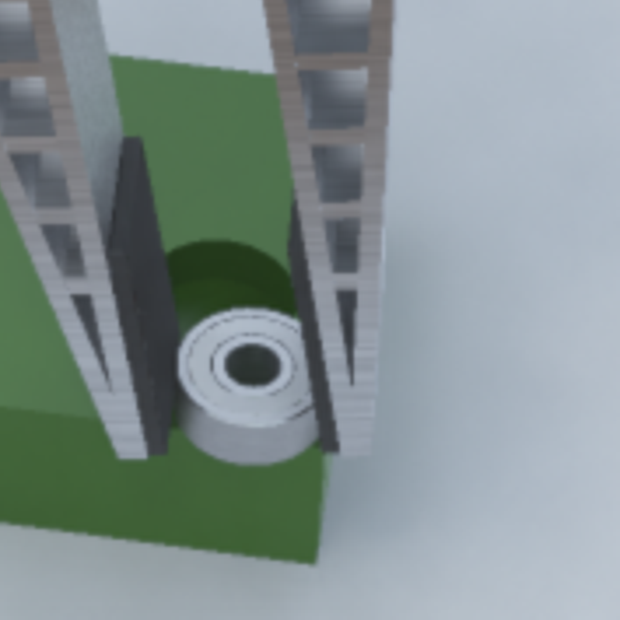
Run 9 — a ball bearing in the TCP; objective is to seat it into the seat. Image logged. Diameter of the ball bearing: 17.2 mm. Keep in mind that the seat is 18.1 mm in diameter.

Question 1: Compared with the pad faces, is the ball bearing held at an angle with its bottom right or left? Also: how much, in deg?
9.2° left

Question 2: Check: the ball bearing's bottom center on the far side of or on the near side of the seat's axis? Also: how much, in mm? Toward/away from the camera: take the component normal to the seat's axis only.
15.6 mm to the near side

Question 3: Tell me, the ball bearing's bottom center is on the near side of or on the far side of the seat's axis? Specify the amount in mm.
15.6 mm to the near side

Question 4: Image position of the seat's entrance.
(218, 298)

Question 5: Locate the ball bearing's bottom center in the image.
(250, 405)

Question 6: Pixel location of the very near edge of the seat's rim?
(215, 358)

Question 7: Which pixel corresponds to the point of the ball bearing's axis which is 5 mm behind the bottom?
(252, 375)

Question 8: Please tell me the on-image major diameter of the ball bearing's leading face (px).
154

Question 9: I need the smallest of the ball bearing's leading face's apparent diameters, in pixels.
117

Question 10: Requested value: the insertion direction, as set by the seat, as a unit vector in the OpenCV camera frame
[0.00, 0.75, 0.67]

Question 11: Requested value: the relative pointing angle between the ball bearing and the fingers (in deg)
9.2

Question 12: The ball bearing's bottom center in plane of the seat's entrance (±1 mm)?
yes

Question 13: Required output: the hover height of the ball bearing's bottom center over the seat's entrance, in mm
0.1

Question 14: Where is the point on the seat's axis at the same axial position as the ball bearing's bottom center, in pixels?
(218, 297)

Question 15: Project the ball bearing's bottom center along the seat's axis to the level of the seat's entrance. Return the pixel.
(250, 405)
